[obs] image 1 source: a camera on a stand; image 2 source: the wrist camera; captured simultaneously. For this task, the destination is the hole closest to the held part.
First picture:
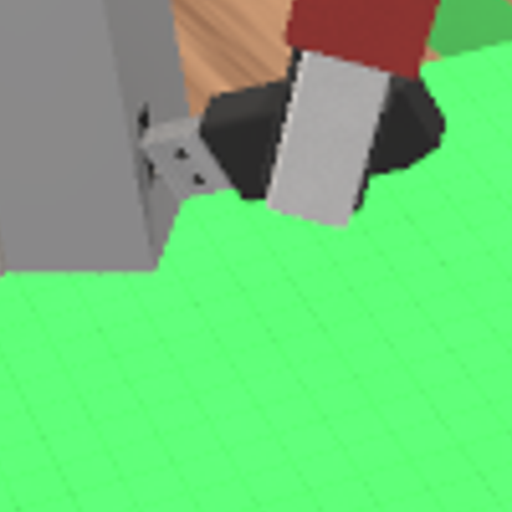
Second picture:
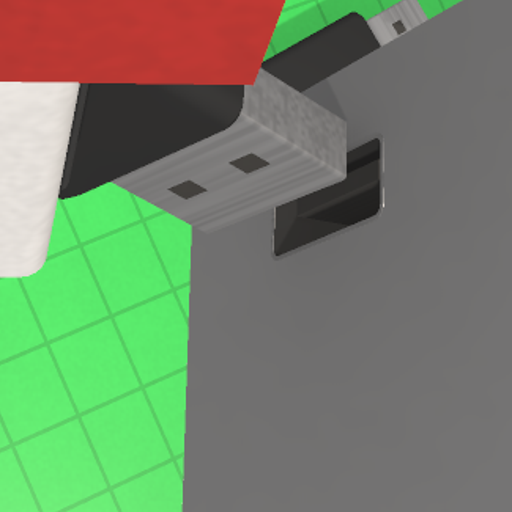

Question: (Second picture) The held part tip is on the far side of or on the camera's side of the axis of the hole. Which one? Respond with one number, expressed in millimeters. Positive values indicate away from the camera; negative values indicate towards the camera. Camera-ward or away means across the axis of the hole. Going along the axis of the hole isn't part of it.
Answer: 2.9
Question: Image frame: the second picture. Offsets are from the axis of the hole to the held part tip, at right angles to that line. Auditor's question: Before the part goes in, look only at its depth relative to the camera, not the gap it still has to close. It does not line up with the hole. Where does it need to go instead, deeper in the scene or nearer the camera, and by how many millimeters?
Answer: Nearer the camera, 2.9 mm
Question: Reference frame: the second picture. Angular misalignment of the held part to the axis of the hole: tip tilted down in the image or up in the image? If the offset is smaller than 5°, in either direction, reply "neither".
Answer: Down
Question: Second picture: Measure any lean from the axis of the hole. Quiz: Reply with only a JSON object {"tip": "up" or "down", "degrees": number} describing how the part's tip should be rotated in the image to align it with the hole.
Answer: {"tip": "up", "degrees": 15}
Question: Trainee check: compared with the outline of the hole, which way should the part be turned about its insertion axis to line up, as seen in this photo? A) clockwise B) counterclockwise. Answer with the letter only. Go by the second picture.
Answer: A
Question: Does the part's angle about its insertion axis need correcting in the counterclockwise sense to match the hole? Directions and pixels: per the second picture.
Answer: No.
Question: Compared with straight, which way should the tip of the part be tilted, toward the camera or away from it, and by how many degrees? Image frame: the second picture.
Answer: Toward the camera, 14°
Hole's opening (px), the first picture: [148, 145]
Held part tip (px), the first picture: [162, 164]
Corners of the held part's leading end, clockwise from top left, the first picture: [147, 126], [185, 182], [177, 201], [139, 145]
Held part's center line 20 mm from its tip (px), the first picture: [271, 140]
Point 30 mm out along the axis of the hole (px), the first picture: [337, 145]
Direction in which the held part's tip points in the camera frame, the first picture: [-0.92, 0.12, 0.38]
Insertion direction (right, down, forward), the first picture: [-1.00, -0.01, 0.07]
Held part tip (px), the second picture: [276, 180]
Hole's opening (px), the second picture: [325, 199]
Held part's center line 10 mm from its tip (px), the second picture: [173, 120]
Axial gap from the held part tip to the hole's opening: 2.3 mm
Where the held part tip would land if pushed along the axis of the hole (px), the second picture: [305, 185]
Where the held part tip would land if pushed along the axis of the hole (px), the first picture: [148, 164]
